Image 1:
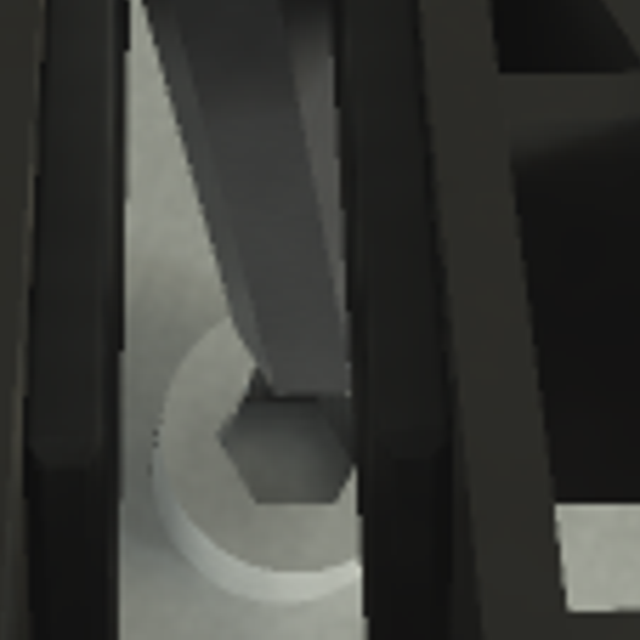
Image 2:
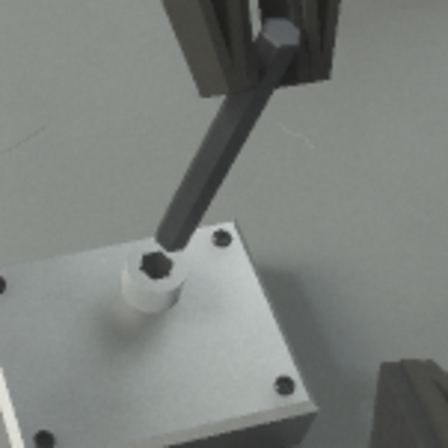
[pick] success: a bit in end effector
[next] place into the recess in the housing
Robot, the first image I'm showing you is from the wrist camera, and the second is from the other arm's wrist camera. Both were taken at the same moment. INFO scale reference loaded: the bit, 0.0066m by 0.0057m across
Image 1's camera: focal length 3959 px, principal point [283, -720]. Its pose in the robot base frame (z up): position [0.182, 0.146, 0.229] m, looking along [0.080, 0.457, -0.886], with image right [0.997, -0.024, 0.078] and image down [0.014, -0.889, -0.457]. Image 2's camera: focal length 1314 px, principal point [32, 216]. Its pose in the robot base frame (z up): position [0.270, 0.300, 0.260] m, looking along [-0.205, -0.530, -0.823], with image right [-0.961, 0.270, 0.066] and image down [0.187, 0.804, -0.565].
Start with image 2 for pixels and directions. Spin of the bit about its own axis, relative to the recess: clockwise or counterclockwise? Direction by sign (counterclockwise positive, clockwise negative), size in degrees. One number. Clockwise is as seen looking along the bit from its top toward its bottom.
0
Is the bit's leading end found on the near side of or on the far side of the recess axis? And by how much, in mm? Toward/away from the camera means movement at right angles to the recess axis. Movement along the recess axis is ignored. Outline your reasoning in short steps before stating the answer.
Bottom at [170, 239], recess at [156, 265]
Gap along the axis ≈ 12.0 mm
Pushed straight in, it lands at [160, 274]
Its miss has a component of 7.5 px to the near side
Scale that way ≈ 4.36 px/mm
Offset = 7.5 / 4.36 = 1.7 mm
=> near side, 1.7 mm
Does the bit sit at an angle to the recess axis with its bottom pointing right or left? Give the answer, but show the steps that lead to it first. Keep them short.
Bottom at [170, 239]
50 mm back along its center line: [266, 62]
If it were straight, that would be at [220, 58]
The difference has a component of 45.5 px right
At about 6.61 px/mm, that's 45.5 / 6.61 = 6.9 mm
Its top leans asin(6.9 / 50) = 8° that way, so its bottom points left
=> left
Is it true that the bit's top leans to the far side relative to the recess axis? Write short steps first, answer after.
Bottom at [170, 239]
50 mm back along its center line: [266, 62]
If it were straight, that would be at [220, 58]
The difference has a component of 9.9 px to the far side
At about 4.85 px/mm, that's 9.9 / 4.85 = 2.0 mm
Its top leans asin(2.0 / 50) = 2° that way, so its bottom points to the near side
=> yes
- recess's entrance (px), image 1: [294, 434]
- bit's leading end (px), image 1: [313, 327]
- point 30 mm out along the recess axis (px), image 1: [357, 276]
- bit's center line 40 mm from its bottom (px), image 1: [246, 18]
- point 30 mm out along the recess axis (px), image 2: [181, 172]
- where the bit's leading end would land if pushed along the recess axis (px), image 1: [290, 387]
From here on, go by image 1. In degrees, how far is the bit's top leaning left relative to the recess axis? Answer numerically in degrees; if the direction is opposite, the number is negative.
8
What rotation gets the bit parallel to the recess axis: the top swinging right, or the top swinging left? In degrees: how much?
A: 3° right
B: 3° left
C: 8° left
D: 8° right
D
